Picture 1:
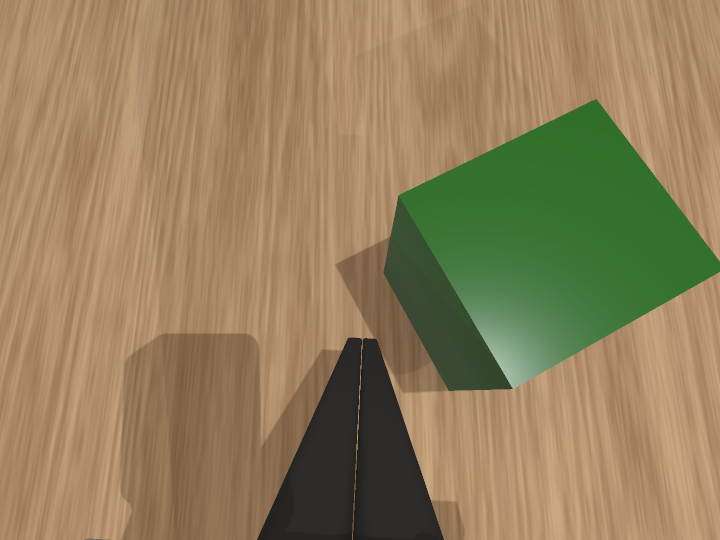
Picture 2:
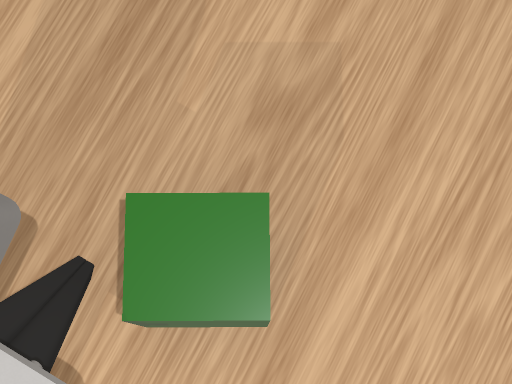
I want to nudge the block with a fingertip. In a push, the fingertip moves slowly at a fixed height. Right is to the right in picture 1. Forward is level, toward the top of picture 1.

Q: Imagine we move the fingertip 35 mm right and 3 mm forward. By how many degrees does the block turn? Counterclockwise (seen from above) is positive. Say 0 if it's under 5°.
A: 15

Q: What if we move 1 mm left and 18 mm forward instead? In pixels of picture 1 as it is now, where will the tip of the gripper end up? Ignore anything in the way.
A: [358, 290]
